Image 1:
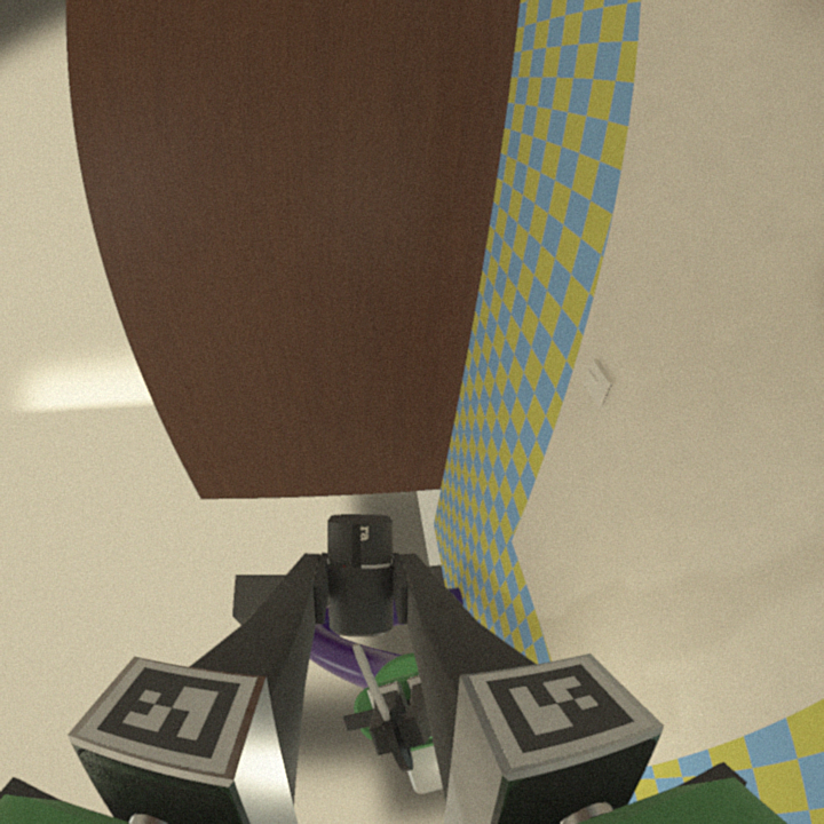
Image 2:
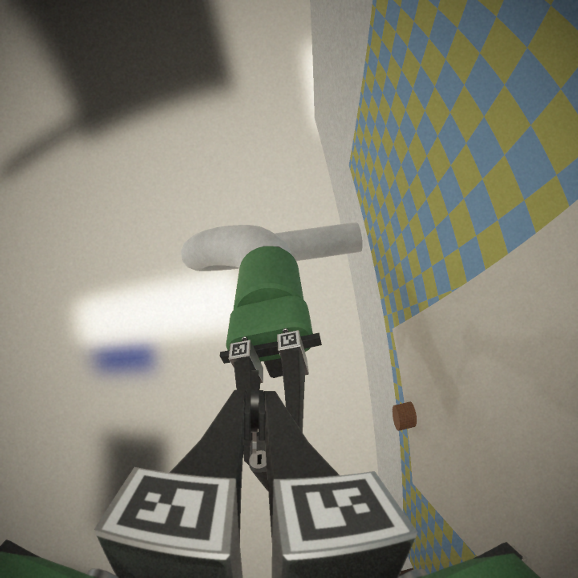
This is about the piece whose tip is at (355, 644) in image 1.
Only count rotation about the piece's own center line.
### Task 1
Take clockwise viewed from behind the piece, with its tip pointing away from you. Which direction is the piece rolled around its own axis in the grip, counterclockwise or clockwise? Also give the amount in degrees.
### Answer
0.0 degrees
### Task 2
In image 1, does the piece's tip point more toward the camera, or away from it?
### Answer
toward
